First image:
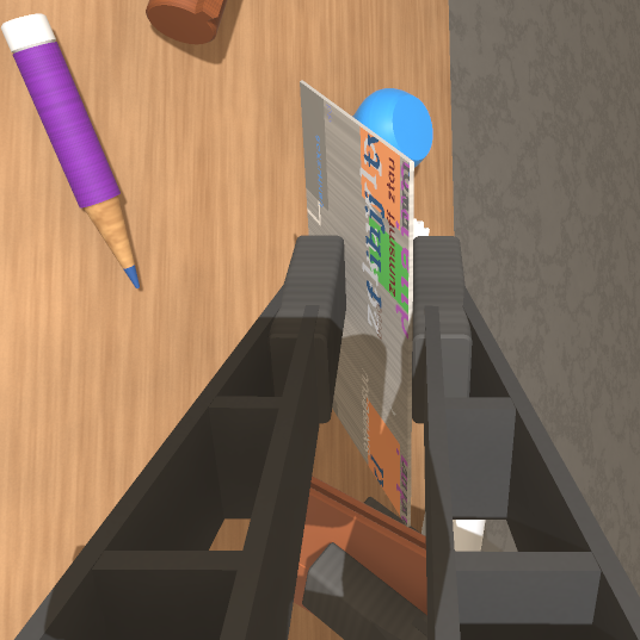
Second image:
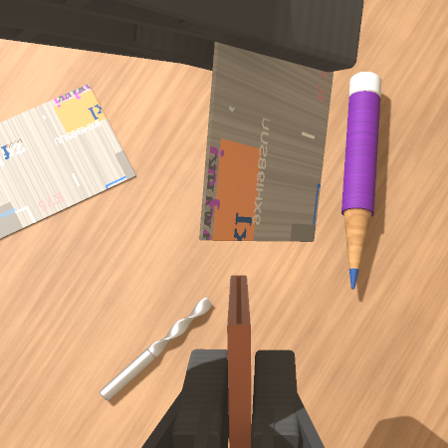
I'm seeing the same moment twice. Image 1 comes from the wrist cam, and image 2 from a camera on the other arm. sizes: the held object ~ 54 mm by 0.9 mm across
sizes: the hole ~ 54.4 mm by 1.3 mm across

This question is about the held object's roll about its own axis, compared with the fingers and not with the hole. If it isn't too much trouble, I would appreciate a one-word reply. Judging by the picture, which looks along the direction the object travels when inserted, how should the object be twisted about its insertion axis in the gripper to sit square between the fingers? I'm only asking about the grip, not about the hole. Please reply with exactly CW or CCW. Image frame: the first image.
CW
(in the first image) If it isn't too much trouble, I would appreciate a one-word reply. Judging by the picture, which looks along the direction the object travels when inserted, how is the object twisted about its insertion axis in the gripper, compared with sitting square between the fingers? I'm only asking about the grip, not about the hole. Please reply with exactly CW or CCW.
CCW
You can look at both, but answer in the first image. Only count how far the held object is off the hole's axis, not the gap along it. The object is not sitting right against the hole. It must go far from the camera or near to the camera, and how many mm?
Near to the camera, by 5 mm.
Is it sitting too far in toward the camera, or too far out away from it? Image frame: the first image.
Too far out away from it
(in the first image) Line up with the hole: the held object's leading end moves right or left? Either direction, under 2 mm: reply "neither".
Left
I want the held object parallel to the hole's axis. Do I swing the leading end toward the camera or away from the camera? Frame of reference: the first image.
Away
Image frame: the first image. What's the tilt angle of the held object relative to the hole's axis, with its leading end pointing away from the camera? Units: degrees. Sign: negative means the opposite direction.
-7
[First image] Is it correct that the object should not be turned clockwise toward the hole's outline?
Yes
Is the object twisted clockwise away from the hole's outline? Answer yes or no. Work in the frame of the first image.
Yes
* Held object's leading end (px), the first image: x=358, y=447
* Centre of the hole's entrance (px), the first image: x=344, y=502
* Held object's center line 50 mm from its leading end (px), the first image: x=353, y=272
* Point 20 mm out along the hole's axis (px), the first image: x=341, y=448
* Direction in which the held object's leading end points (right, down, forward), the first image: [-0.01, 0.90, 0.44]
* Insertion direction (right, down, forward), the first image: [-0.02, 0.84, 0.55]
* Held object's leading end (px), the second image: x=265, y=241
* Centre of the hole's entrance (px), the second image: x=238, y=295
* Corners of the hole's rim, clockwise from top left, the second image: x=236, y=276, x=240, y=276, x=241, y=322, x=235, y=322
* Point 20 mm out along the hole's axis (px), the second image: x=237, y=214
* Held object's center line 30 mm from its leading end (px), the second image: x=278, y=112
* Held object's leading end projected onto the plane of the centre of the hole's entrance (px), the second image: x=265, y=295
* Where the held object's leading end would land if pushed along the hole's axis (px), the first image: x=360, y=483
